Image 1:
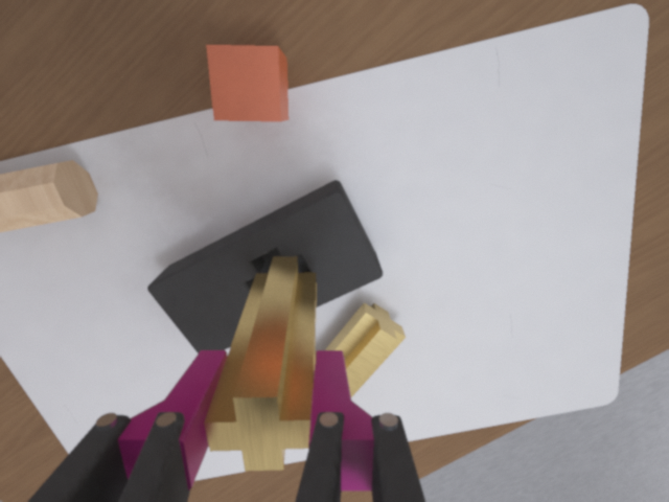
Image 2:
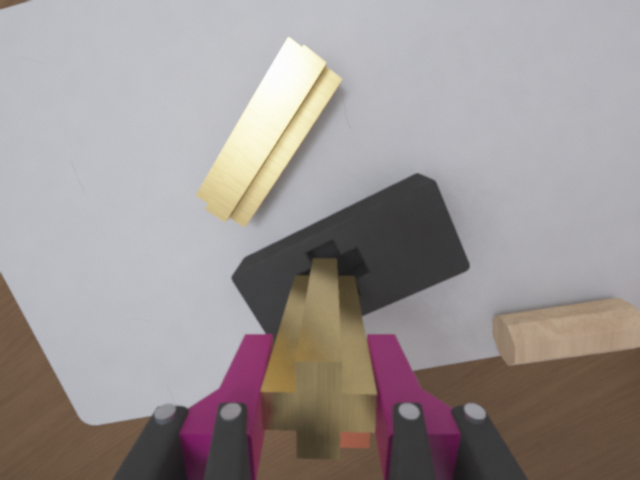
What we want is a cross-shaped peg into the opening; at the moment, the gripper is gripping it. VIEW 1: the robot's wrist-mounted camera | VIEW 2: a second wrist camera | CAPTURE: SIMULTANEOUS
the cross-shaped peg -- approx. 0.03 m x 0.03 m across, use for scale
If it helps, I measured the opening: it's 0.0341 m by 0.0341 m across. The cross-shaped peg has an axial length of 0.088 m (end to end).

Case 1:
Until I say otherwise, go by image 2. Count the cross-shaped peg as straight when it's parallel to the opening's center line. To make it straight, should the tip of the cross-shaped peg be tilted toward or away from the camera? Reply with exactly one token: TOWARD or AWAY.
TOWARD
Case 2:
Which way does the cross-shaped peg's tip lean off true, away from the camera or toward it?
Away
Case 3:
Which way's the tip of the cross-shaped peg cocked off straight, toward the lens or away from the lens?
Away
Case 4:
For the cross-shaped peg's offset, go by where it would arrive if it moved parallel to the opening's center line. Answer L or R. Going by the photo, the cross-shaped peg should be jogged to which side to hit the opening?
R
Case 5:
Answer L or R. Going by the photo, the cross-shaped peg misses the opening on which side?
L
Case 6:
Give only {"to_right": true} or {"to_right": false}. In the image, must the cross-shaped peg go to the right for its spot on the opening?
{"to_right": true}
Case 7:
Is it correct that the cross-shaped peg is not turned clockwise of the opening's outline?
No
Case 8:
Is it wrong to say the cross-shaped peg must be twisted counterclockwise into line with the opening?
No
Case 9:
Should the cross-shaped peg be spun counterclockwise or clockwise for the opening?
Counterclockwise
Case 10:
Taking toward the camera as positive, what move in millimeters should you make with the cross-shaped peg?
3 mm
